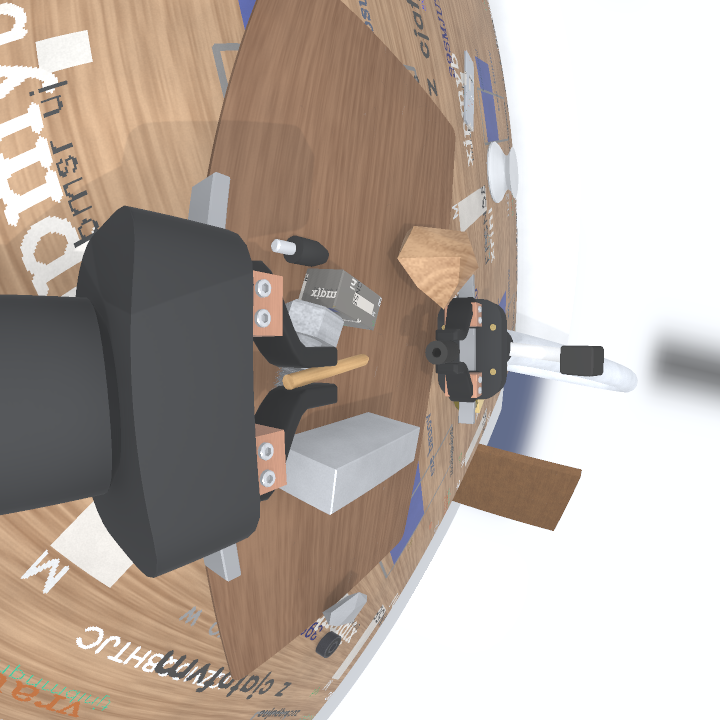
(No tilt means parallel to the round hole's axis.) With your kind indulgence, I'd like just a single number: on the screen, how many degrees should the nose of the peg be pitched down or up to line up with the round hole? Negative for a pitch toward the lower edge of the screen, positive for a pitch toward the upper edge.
-6°
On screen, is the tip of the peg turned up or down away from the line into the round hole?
up
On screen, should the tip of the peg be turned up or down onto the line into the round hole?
down
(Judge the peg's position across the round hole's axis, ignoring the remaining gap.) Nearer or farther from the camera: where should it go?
nearer
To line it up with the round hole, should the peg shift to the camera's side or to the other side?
the camera's side
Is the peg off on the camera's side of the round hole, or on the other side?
the other side
